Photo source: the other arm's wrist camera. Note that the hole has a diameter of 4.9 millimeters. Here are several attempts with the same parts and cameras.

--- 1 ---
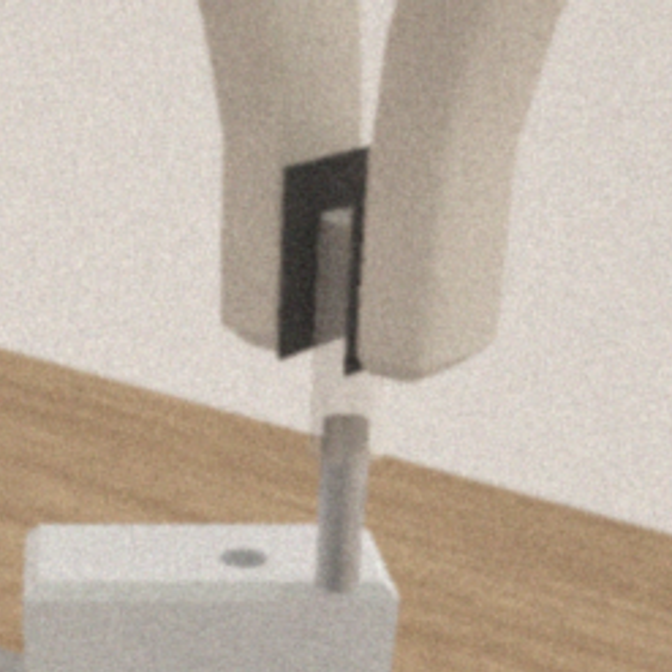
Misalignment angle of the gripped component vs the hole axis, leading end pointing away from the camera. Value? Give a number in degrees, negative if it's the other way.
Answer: 1.0
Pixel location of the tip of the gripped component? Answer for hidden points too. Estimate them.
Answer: (336, 584)
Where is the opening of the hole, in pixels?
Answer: (243, 557)
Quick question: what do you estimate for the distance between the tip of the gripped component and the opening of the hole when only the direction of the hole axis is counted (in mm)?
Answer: 0.6 mm

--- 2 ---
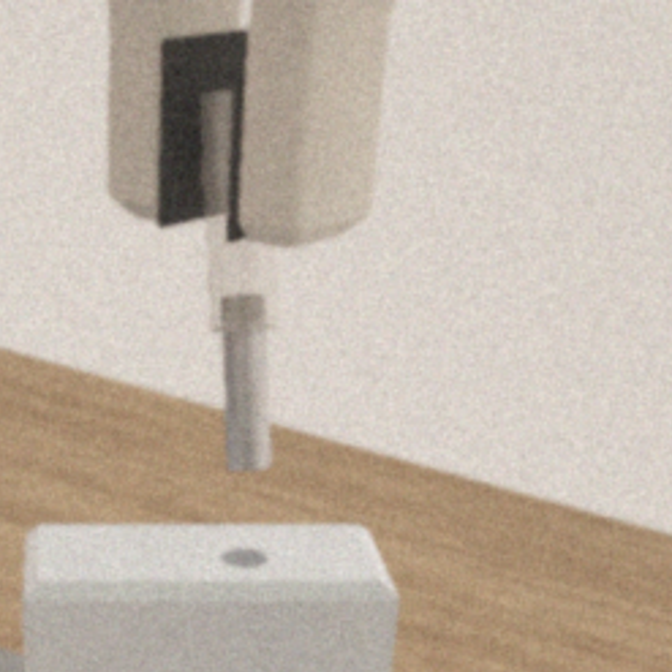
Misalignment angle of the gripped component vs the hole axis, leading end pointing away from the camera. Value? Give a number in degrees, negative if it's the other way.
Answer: -10.1
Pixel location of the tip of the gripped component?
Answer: (248, 467)
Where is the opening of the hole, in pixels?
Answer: (243, 557)
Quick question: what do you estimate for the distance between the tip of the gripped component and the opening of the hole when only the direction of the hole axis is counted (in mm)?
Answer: 9.2 mm

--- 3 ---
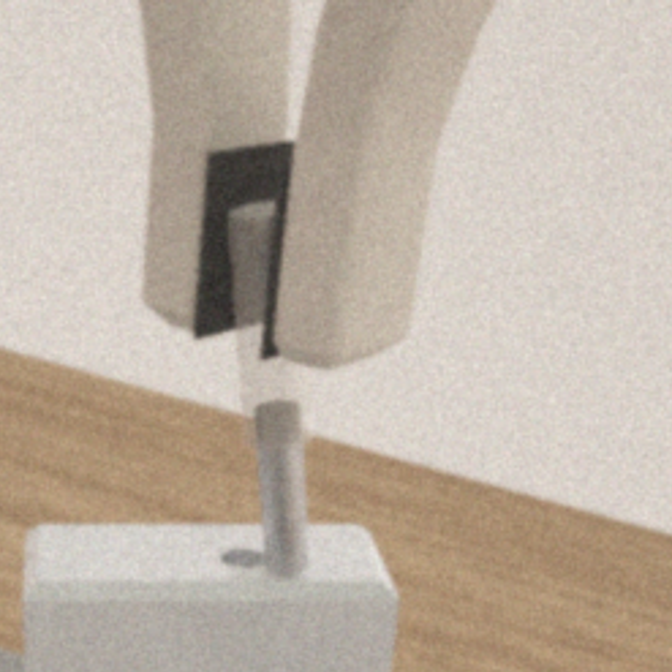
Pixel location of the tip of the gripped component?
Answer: (287, 566)
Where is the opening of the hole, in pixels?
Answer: (243, 557)
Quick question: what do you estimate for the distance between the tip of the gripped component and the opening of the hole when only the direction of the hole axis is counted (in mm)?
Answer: 0.4 mm

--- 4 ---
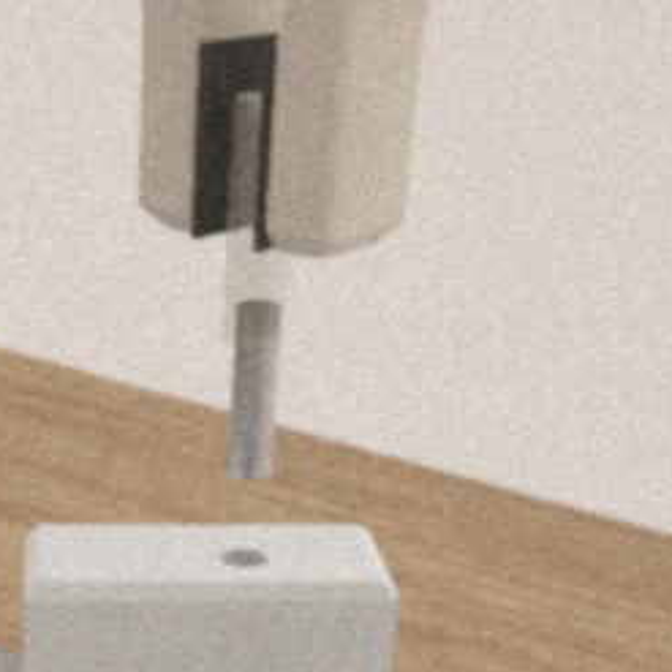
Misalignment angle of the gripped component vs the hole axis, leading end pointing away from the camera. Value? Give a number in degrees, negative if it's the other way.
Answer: 0.0
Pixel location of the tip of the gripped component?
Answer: (248, 472)
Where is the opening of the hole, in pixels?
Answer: (243, 557)
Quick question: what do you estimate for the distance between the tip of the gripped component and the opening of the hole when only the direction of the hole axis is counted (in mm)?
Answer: 9.1 mm

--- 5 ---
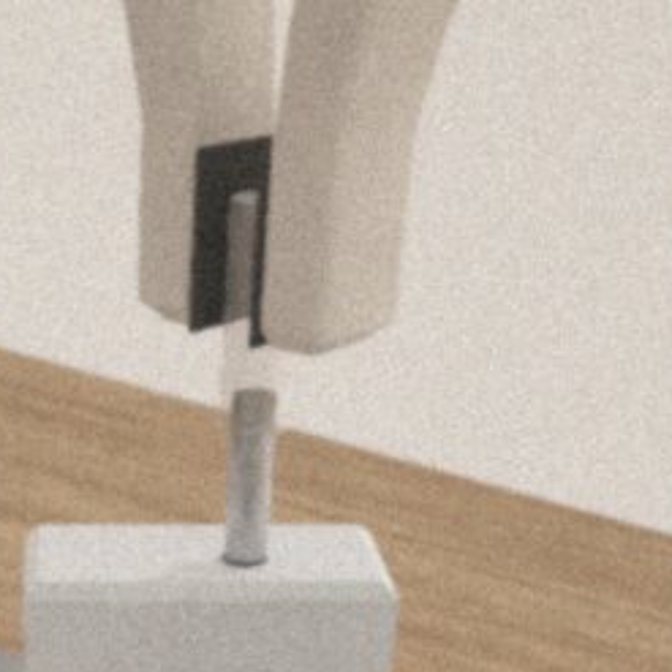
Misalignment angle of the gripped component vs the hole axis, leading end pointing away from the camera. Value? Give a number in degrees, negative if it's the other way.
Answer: 0.0
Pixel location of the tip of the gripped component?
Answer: (245, 553)
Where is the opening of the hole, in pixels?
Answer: (243, 557)
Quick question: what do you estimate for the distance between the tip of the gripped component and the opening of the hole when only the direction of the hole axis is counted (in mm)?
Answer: 0.6 mm

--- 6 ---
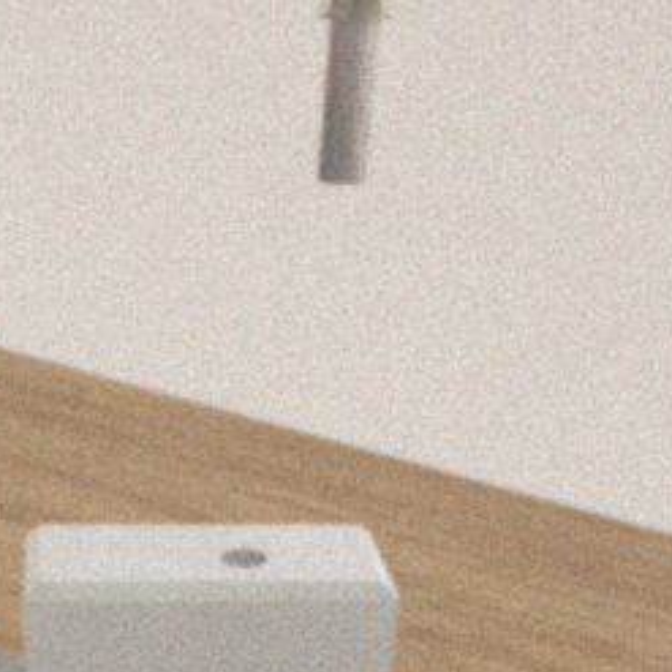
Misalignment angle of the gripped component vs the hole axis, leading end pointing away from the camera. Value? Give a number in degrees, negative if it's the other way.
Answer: 0.0
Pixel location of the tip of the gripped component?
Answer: (341, 181)
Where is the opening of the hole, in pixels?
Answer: (243, 557)
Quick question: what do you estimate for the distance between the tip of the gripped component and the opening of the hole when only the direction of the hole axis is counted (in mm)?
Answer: 36.4 mm

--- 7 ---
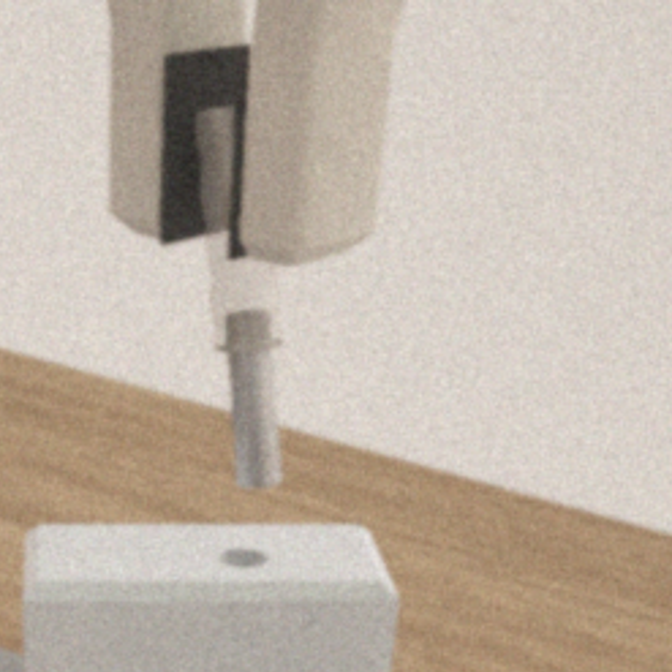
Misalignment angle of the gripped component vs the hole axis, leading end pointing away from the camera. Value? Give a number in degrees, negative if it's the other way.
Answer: -5.8
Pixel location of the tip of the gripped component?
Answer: (259, 483)
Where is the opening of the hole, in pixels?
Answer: (243, 557)
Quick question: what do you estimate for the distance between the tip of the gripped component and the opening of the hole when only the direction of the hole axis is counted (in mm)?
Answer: 8.1 mm

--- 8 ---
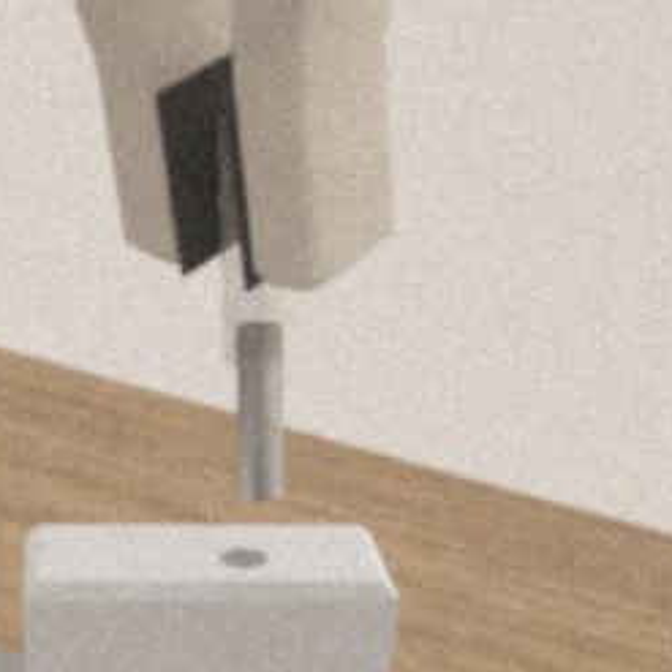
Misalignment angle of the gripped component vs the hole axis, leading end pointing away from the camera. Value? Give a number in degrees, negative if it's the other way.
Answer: 0.0
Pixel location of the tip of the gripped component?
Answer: (261, 494)
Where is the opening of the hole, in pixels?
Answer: (243, 557)
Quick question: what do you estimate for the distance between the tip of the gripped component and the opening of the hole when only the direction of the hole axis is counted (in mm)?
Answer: 7.7 mm
